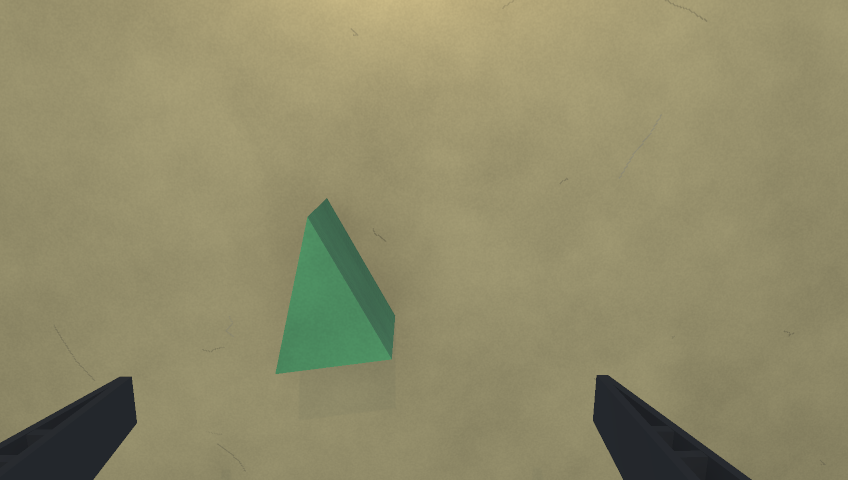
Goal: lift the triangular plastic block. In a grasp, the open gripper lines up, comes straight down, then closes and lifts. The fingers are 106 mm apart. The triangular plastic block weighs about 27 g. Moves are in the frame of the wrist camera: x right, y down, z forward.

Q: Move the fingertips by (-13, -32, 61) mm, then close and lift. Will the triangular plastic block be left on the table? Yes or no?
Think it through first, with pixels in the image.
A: Open fingertips: (190, 253) and (502, 253)
Their height above the table: 6 mm
Way in: clear.
The fingers overlap it by 31 mm from their tips.
Width at the pads: 20 mm
Once gripped, the pads press on it about 20° from head-on.
Weight: about 27 g
Center of mass: (333, 298), 12 mm horizontally from the middle of where it's gripped
The pads can hold that.
Answer: No
